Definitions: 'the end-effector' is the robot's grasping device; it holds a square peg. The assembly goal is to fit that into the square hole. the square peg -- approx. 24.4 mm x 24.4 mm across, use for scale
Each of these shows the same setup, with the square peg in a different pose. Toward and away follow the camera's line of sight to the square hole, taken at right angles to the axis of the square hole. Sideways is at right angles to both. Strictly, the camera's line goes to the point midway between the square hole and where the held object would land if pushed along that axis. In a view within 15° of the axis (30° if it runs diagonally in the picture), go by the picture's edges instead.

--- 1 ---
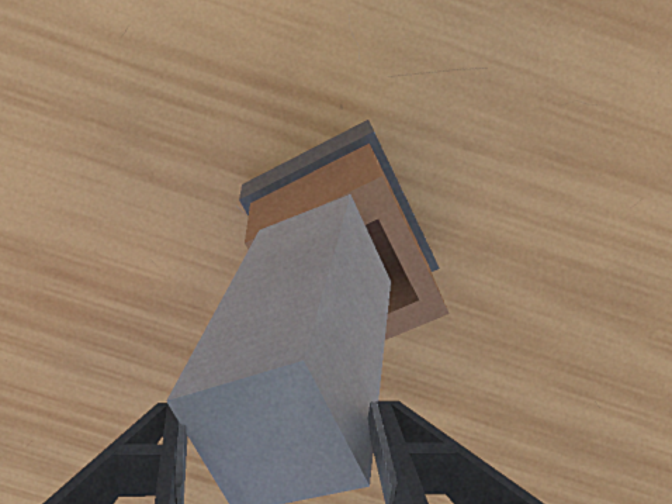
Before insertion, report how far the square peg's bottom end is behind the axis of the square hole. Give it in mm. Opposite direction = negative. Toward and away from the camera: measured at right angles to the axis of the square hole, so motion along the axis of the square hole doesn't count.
-18
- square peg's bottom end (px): (324, 255)

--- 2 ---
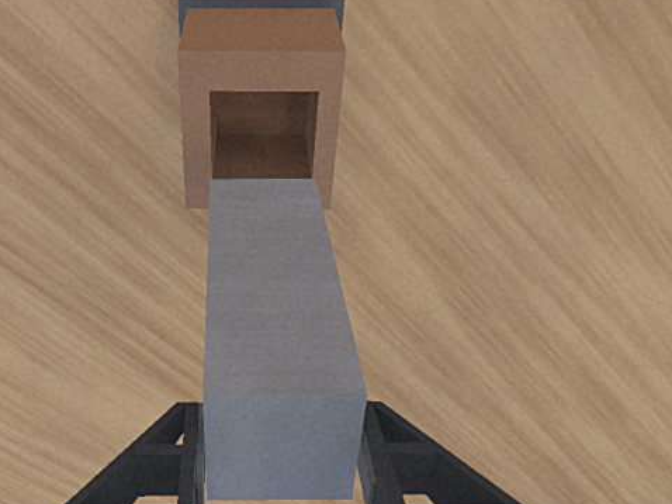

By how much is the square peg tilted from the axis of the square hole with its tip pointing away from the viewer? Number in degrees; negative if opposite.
4

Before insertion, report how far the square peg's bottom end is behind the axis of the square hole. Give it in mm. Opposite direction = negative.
8
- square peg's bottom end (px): (261, 224)

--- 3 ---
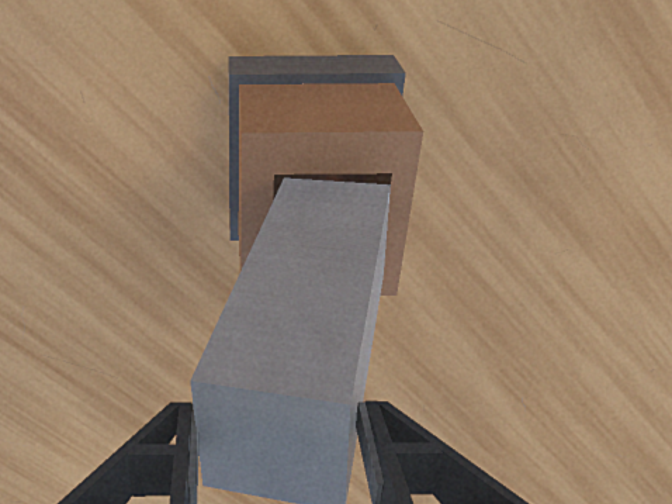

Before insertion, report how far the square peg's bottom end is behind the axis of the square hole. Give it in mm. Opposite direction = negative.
-2
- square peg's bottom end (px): (334, 227)

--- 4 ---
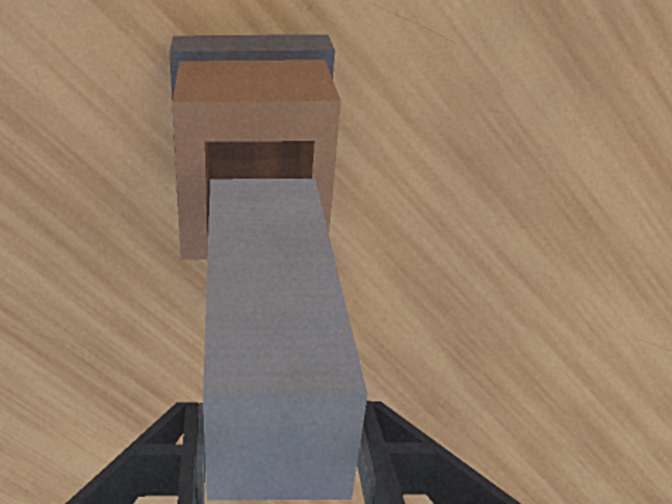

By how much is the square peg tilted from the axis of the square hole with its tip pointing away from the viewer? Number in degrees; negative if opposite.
0

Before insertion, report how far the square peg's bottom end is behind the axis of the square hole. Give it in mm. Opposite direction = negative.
0
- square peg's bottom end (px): (261, 224)

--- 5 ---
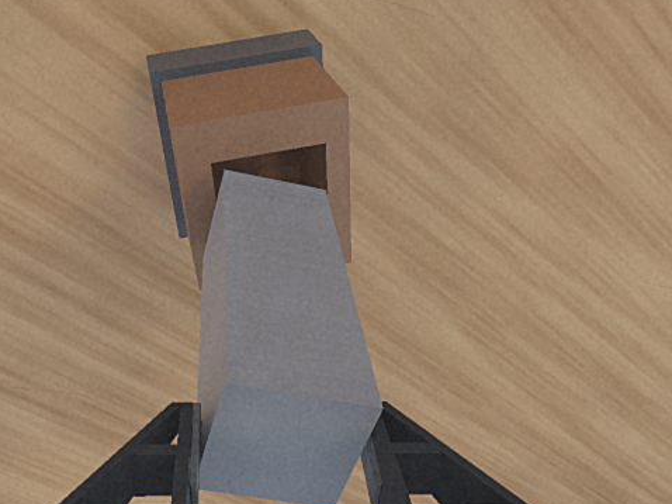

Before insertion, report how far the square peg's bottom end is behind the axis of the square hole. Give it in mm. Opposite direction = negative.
1
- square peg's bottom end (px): (262, 224)

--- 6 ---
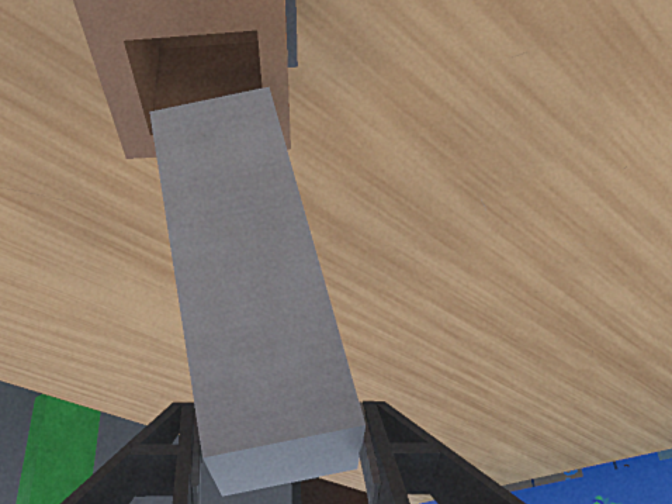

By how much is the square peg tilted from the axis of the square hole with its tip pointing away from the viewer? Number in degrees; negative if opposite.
0

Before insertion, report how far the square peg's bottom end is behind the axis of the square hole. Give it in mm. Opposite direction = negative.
3
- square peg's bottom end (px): (216, 140)

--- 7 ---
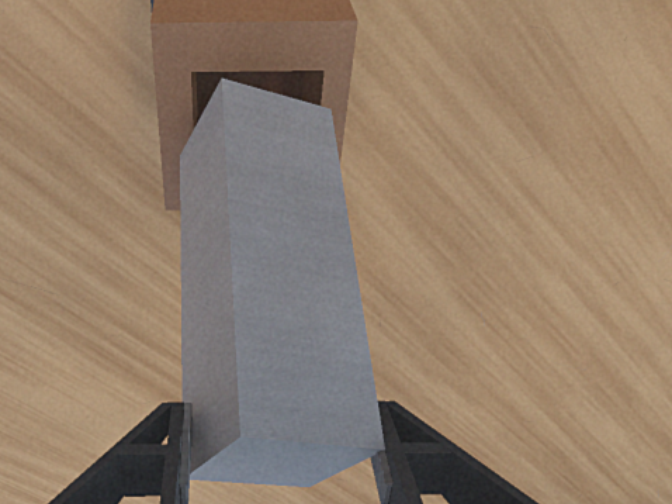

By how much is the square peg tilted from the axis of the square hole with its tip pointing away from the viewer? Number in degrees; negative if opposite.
-18

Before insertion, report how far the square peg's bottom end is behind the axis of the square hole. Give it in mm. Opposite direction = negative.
-2
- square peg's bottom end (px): (252, 133)
